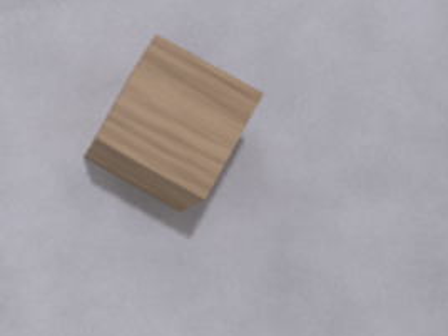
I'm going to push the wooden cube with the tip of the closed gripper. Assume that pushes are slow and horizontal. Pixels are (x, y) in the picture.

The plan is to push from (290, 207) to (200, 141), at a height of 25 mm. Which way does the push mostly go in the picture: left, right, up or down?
left

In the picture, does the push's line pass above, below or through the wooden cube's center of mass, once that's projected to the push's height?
Through it

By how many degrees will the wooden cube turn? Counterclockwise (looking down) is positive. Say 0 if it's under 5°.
0
